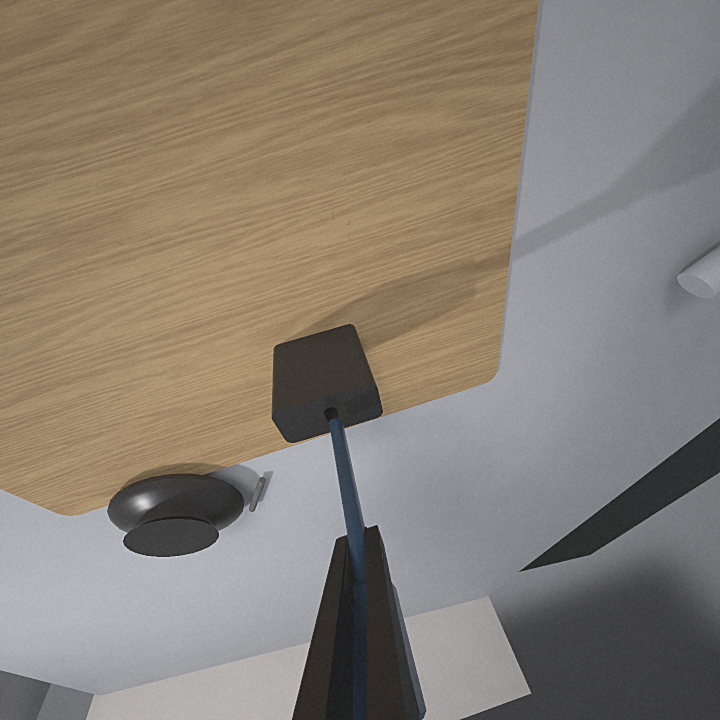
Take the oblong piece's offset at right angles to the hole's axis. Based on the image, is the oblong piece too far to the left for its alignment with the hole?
No

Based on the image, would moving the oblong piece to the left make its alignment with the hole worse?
No
